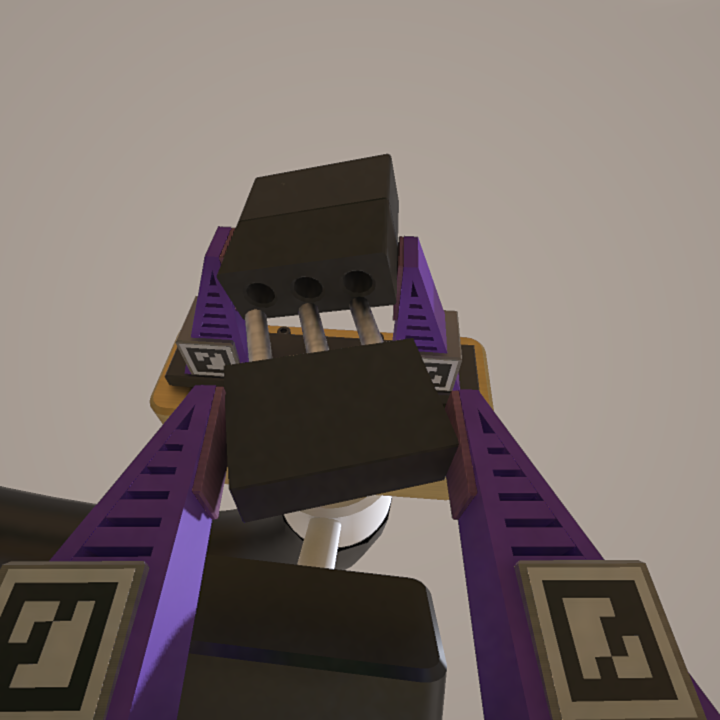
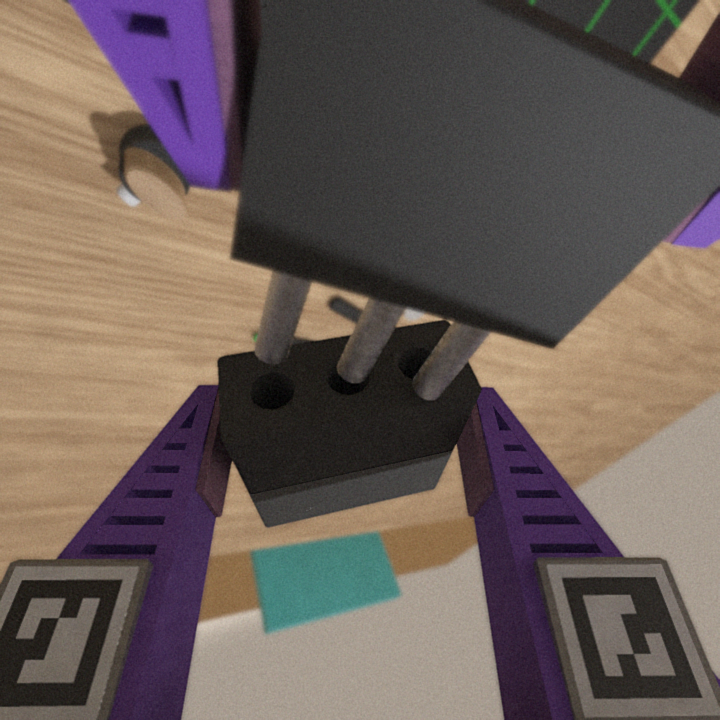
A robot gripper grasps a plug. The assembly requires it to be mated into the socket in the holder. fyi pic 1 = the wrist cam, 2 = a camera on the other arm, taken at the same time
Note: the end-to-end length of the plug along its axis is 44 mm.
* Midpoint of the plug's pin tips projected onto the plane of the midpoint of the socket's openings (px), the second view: [351, 386]
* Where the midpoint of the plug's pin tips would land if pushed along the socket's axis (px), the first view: [310, 297]
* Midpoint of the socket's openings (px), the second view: [347, 374]
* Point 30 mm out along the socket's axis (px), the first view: [285, 399]
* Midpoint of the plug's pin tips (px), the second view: [352, 370]
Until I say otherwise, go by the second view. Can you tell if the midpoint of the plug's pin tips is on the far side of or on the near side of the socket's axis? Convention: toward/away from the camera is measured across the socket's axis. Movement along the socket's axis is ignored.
Near side
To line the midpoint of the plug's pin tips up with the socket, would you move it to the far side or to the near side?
Far side
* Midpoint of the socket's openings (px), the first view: [307, 290]
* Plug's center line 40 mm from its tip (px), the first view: [344, 464]
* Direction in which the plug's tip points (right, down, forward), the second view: [-0.33, 0.62, 0.71]
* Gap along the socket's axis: 0.0044 m
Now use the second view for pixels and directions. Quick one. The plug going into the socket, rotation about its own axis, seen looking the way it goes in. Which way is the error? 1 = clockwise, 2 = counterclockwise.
1
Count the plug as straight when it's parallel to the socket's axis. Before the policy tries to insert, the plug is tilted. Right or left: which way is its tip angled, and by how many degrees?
Left, 17 degrees
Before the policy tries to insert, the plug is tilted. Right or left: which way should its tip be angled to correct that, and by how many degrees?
Right, 17 degrees
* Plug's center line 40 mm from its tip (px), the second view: [507, 72]
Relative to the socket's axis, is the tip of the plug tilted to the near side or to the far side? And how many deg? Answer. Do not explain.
Near side, 4°
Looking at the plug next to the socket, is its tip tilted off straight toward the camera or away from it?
Its tip is tilted off toward the camera.
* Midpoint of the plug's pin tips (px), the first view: [308, 310]
